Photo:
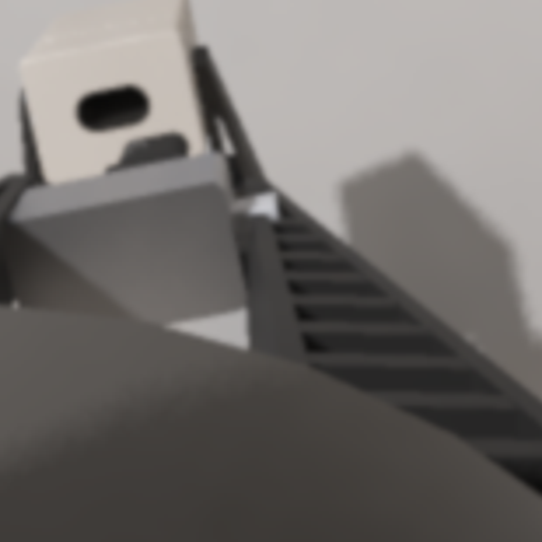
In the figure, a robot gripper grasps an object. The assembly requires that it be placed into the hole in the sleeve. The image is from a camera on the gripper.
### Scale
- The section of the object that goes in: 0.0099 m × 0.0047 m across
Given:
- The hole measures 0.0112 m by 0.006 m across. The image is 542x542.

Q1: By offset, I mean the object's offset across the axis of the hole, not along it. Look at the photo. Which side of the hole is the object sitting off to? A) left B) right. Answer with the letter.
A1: B
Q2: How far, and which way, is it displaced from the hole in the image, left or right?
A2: 7.4 mm right
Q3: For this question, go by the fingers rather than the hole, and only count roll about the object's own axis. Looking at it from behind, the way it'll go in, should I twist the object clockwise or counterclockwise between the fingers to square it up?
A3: clockwise
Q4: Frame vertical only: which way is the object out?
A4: Toward the bottom
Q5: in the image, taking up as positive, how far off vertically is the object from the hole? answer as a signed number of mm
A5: -2.6 mm
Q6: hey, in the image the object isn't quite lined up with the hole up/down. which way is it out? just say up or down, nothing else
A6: down
